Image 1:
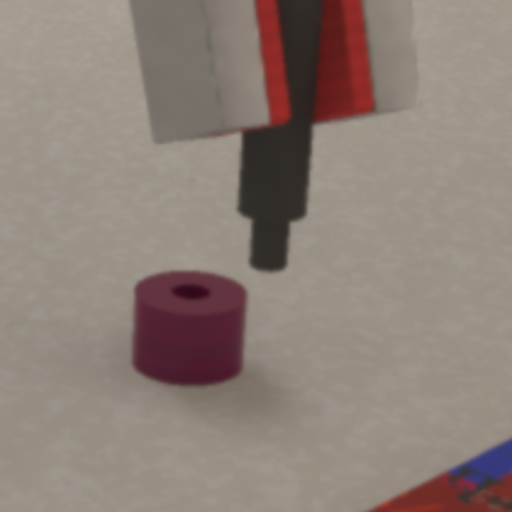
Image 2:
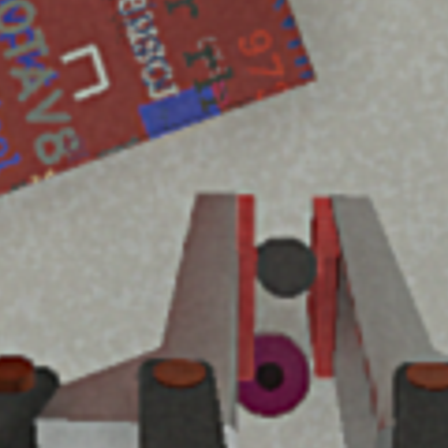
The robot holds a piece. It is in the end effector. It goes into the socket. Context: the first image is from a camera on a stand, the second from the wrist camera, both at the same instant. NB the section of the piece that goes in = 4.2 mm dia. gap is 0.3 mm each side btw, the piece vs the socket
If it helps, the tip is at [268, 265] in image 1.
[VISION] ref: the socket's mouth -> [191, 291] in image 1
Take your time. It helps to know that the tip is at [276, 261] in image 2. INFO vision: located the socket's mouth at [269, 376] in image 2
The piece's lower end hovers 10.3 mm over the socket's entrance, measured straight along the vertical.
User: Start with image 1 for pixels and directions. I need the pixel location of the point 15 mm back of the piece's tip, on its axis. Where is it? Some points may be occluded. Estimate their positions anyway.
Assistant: [277, 133]
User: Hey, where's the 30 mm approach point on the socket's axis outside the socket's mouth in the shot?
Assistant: [204, 41]
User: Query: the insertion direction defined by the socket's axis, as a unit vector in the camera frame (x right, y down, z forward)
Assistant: [-0.04, 0.90, 0.44]
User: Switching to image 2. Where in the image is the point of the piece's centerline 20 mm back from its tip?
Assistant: [282, 265]
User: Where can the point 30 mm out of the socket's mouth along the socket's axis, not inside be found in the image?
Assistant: [277, 403]
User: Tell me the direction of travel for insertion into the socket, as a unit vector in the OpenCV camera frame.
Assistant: [-0.12, 0.03, 0.99]
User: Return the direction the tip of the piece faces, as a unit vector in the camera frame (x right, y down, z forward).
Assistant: [-0.11, 0.03, 0.99]
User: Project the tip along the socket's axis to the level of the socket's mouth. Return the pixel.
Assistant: [273, 260]
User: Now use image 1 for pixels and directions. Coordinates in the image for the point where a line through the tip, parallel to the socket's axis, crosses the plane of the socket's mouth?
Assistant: [261, 352]
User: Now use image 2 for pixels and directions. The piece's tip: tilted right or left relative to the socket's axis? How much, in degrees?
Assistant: 0 degrees
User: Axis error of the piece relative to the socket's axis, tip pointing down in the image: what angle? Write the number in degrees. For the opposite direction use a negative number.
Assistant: 0
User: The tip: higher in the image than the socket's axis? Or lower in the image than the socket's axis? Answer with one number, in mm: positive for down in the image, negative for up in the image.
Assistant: -18.3
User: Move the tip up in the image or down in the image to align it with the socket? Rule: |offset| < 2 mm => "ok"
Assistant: Down
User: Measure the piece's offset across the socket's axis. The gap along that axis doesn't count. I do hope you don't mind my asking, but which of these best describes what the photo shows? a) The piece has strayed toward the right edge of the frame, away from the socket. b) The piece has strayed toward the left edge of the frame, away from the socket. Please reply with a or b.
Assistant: a
